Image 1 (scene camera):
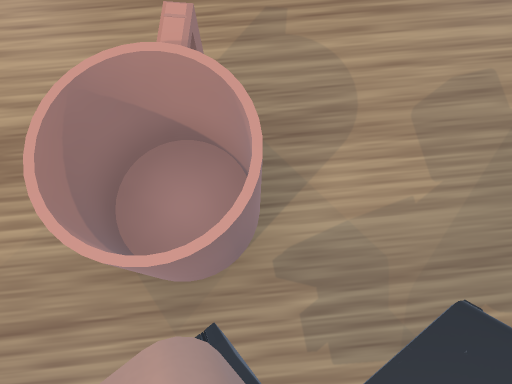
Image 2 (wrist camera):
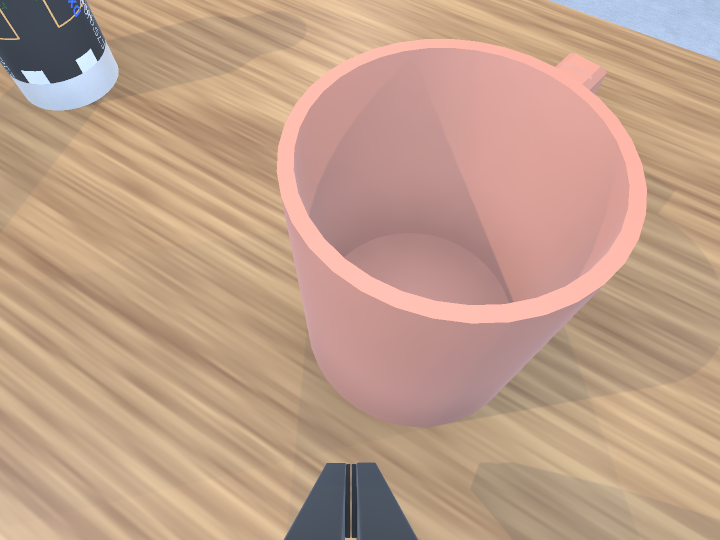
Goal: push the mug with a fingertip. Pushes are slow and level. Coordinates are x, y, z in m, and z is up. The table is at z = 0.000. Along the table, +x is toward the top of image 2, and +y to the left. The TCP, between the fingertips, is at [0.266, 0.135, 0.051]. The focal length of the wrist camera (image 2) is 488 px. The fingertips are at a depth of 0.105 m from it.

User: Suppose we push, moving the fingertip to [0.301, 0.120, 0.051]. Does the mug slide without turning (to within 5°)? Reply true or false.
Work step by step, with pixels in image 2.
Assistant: The push goes from [351, 479] to [409, 325].
In image 2, it goes mostly up.
The center of mass is at [439, 256]. Projected to the push's height, it's at [448, 230].
The push's line passes through the center of mass.
Pushing up, through the center of mass, slides it with almost no turn.
Answer: true
